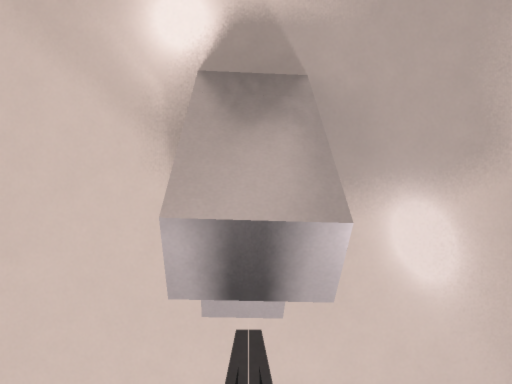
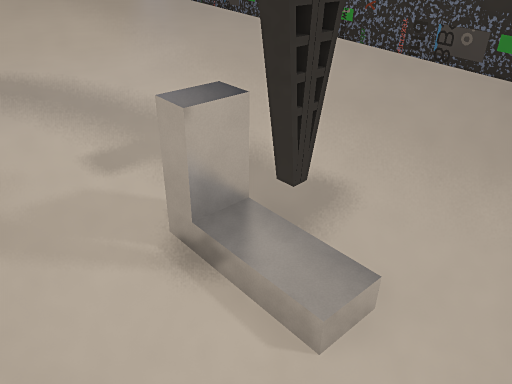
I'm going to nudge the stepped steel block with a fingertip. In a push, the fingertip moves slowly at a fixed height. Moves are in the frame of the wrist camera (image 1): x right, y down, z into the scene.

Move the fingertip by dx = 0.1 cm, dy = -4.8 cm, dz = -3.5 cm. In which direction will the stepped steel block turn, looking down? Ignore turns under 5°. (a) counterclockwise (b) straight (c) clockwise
b

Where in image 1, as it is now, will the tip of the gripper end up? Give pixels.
(250, 184)
